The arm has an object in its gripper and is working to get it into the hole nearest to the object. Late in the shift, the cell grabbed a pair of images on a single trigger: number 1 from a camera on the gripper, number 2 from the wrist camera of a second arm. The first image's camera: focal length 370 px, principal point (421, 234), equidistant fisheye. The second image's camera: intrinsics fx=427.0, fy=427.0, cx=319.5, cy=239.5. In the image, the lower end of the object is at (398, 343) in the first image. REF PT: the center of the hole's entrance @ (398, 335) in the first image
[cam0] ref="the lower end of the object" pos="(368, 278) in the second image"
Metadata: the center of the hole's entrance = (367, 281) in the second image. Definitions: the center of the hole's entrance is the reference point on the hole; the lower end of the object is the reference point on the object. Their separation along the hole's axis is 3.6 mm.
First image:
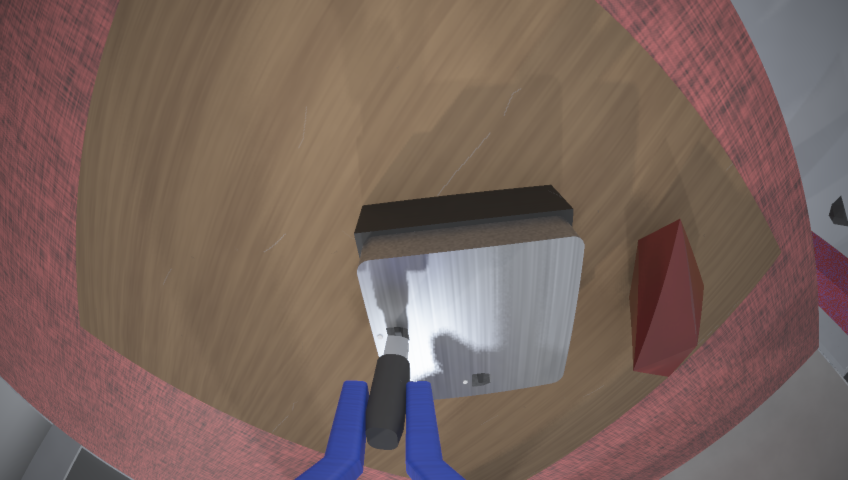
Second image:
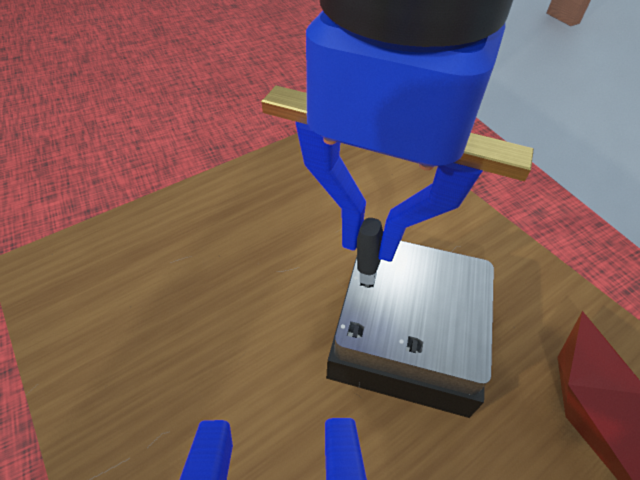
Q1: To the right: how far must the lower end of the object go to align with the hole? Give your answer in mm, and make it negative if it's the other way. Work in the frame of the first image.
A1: -0.2
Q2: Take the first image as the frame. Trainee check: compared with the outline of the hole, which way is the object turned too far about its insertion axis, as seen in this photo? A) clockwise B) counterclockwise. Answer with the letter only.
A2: A
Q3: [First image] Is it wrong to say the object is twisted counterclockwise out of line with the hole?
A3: Yes
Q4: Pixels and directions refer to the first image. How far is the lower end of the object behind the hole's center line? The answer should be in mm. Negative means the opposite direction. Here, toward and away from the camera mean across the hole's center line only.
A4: 0.7
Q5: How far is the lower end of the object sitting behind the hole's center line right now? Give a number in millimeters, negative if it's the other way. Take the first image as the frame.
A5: 0.7
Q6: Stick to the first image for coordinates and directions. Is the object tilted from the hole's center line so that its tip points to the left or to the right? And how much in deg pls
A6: Right, 5 deg
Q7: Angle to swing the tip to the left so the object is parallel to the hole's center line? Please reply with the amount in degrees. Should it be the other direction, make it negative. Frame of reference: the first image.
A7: 5
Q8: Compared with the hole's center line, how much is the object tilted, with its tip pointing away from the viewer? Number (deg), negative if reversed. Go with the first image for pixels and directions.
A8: 1
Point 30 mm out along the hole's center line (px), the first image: (395, 403)
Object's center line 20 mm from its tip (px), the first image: (390, 386)
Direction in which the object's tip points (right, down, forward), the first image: [0.07, -0.44, 0.89]
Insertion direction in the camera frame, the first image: [-0.02, -0.47, 0.88]
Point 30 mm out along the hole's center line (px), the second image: (374, 246)
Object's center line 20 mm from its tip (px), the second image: (369, 254)
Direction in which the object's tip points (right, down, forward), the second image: [0.06, 0.67, 0.74]
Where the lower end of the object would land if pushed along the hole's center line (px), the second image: (367, 282)
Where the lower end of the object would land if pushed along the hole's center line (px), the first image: (398, 336)
